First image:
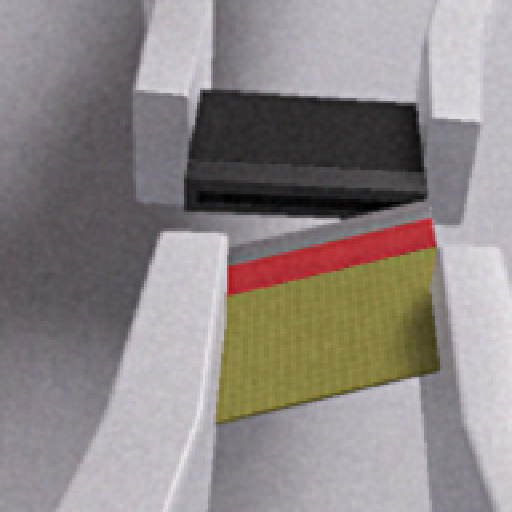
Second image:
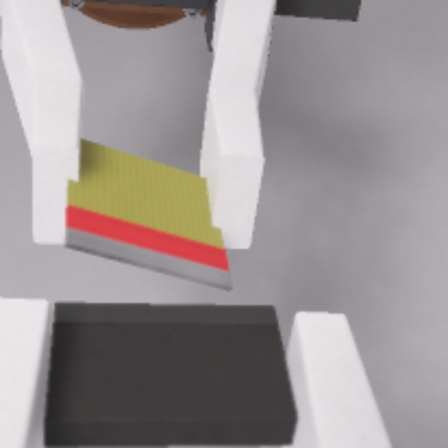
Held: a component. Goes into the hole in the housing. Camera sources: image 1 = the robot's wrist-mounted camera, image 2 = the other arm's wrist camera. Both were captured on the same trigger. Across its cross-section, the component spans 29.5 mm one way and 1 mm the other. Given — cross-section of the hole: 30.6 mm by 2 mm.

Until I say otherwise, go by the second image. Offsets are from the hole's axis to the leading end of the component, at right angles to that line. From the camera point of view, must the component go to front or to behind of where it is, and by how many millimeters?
To behind, 3.1 mm

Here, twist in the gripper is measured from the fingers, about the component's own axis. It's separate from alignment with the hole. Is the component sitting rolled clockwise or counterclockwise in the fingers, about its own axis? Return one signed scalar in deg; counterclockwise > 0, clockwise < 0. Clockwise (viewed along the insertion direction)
19

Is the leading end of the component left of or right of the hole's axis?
Left

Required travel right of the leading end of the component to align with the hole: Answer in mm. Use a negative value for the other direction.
1.8

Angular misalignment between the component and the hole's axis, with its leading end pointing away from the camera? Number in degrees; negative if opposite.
4

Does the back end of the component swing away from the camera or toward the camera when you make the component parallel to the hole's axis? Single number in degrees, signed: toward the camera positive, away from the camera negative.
-4

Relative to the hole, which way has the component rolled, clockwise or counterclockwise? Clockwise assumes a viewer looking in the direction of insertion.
Counterclockwise

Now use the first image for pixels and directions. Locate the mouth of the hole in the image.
(306, 203)

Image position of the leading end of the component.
(323, 227)

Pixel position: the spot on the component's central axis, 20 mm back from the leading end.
(328, 327)

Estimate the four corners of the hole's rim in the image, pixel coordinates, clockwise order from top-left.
(197, 192), (413, 203), (411, 214), (197, 203)

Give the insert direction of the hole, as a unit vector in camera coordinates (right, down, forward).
[-0.10, -0.58, 0.81]

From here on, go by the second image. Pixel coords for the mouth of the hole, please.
(165, 316)

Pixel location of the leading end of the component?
(151, 268)

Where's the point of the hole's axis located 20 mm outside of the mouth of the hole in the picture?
(160, 240)

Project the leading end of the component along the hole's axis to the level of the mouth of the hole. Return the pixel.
(153, 302)

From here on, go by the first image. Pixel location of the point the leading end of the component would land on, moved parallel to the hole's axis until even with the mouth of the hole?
(323, 188)
